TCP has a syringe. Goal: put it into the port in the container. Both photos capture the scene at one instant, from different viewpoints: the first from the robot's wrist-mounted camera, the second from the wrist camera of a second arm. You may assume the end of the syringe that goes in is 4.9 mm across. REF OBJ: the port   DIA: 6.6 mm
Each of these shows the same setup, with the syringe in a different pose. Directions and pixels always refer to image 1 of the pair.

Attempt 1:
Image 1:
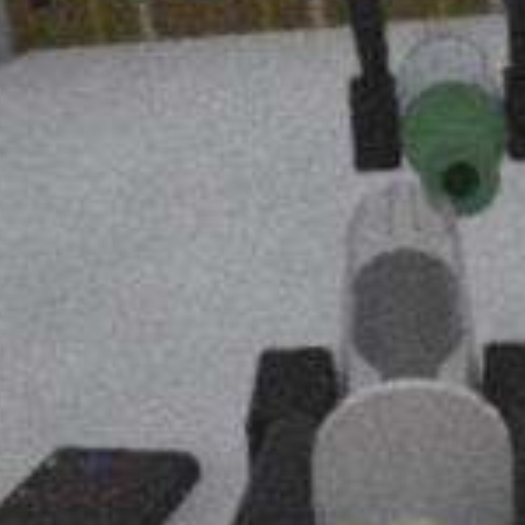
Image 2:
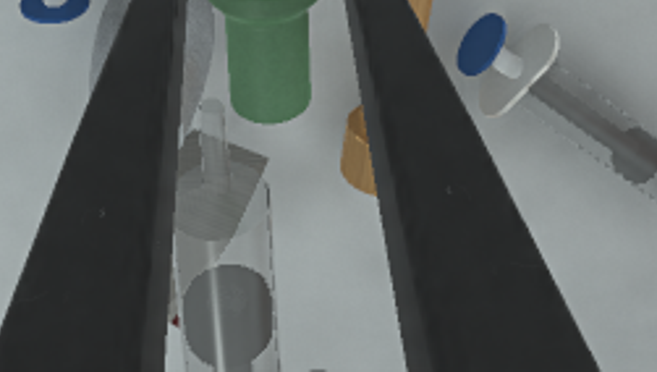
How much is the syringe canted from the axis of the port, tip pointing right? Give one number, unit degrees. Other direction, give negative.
0
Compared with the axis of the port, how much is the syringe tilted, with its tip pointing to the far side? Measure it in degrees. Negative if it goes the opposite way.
0
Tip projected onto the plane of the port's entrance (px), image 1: (401, 187)
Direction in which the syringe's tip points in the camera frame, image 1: [-0.05, -0.30, 0.95]

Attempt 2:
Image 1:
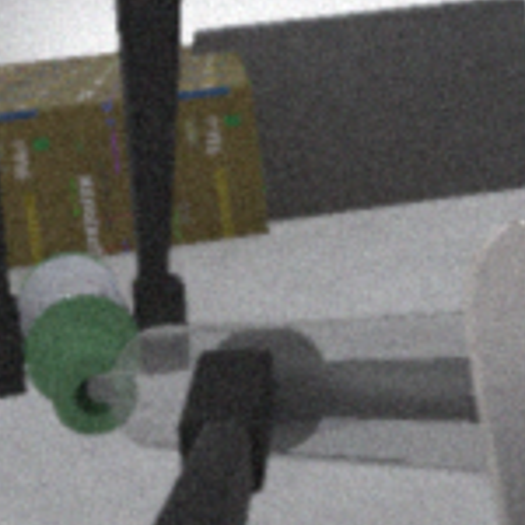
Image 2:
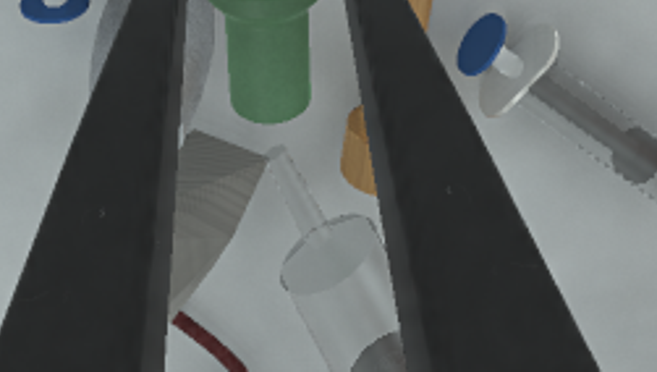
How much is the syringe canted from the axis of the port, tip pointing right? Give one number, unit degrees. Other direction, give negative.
-26
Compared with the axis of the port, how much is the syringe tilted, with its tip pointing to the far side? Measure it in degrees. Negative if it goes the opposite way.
9
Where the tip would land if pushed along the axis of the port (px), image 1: (94, 371)
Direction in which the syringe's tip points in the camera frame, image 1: [-0.67, 0.15, 0.73]

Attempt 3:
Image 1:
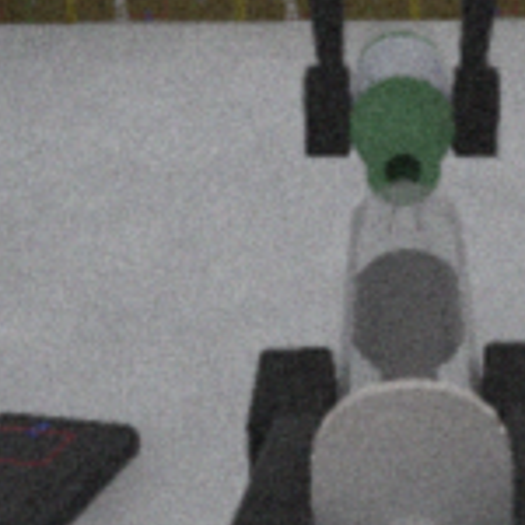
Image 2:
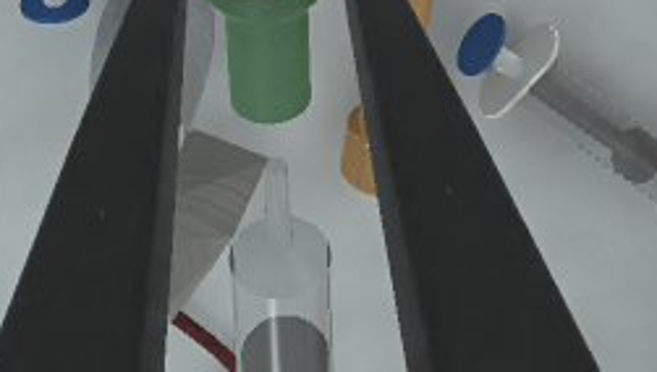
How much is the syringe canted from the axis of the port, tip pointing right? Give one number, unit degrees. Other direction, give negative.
0
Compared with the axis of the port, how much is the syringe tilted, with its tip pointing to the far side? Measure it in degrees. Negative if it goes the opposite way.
0
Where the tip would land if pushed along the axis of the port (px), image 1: (404, 164)
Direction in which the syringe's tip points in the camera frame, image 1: [-0.04, -0.30, 0.95]

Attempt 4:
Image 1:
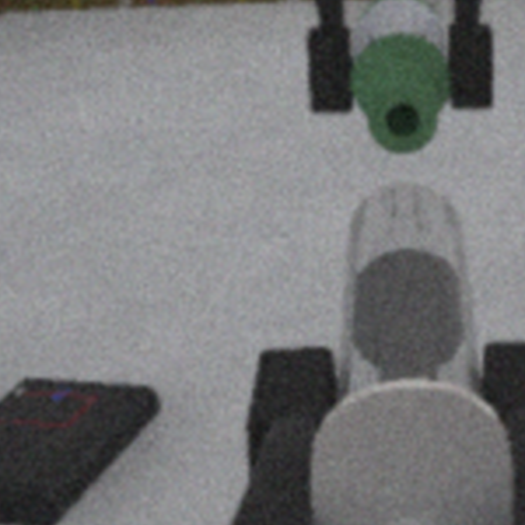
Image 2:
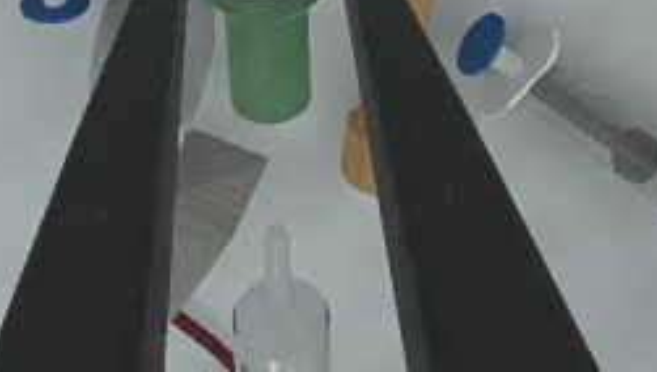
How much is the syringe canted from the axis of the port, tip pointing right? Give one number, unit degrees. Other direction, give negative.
0
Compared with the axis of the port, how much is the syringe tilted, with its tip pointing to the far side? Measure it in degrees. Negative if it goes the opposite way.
1
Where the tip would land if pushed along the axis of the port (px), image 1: (402, 130)
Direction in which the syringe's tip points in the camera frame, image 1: [-0.04, -0.30, 0.95]

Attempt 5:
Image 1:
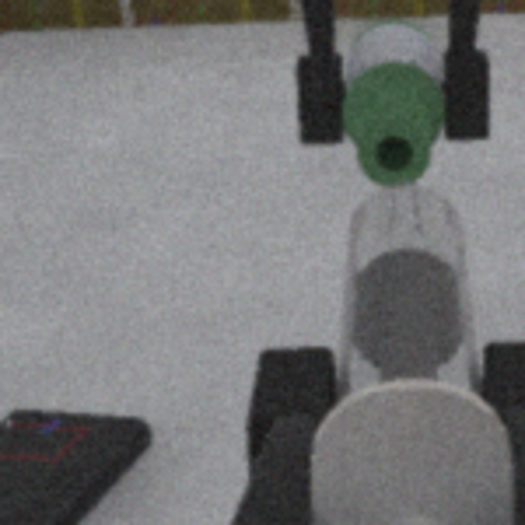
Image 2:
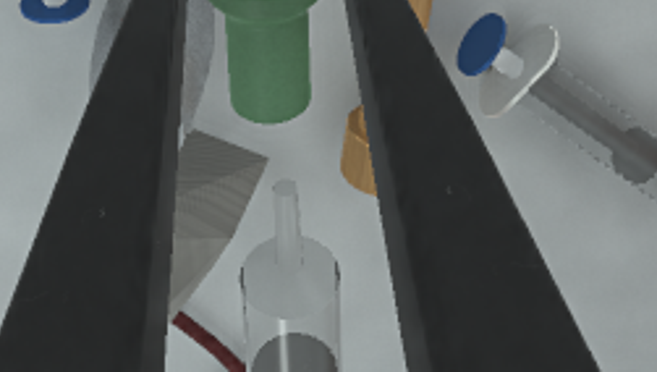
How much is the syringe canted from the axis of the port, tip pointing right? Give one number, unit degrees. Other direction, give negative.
0
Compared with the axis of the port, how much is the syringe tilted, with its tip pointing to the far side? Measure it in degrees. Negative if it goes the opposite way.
0
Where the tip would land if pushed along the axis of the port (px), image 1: (403, 152)
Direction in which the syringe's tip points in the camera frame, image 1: [-0.04, -0.30, 0.95]
